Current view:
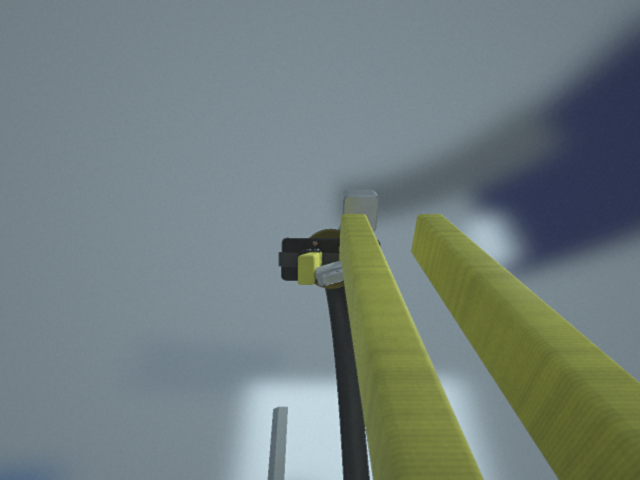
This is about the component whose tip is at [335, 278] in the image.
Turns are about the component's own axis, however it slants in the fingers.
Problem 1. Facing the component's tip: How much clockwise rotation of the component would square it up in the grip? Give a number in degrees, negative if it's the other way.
17
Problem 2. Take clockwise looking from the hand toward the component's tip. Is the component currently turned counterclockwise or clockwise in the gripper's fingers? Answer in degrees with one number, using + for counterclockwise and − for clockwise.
-17
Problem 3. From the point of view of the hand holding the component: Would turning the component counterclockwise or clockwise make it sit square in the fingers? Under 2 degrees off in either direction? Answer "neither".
counterclockwise
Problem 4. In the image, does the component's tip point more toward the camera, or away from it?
toward
